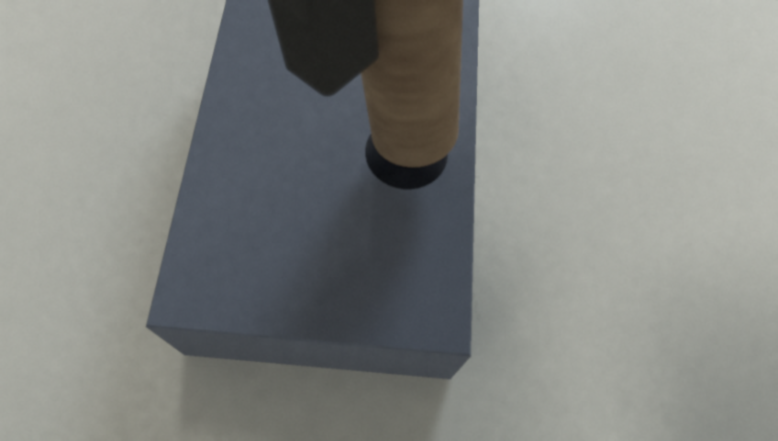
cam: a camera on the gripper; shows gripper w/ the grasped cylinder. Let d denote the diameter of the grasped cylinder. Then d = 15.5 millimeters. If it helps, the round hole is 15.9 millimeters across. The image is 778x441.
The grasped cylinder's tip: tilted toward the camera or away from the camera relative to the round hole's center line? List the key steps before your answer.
If it were straight, the grasped cylinder would be seen about 32° from end-on
It's seen about 37° from end-on
Its tail end leans 37 - 32 = 5° away from the camera, so its tip points toward the camera
So: Toward
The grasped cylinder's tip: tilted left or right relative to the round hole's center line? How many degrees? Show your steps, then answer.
Tip at [415, 137]
20 mm back along its center line: [409, 58]
If it were straight, that would be at [426, 67]
The difference has a component of 18.1 px left
At about 6.6 px/mm, that's 18.1 / 6.6 = 2.7 mm
Its tail end leans asin(2.7 / 20) = 8° that way, so its tip points right
So: Right, 8 degrees
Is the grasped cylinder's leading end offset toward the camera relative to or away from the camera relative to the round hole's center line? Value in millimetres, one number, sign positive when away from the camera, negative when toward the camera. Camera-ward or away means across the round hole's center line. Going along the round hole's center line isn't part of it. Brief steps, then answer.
Tip at [415, 137], round hole at [406, 152]
Gap along the axis ≈ 5.9 mm
Pushed straight in, it lands at [412, 153]
Its miss has a component of 0.3 px toward the camera
Scale that way ≈ 4.57 px/mm
Offset = 0.3 / 4.57 = 0.1 mm
So: -0.1
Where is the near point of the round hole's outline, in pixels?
[400, 189]
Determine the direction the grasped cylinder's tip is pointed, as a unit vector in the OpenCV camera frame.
[0.09, 0.48, 0.87]
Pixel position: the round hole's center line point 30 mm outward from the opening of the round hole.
[421, 47]
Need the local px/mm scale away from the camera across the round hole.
4.6
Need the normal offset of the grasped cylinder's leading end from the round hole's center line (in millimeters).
1.2 mm
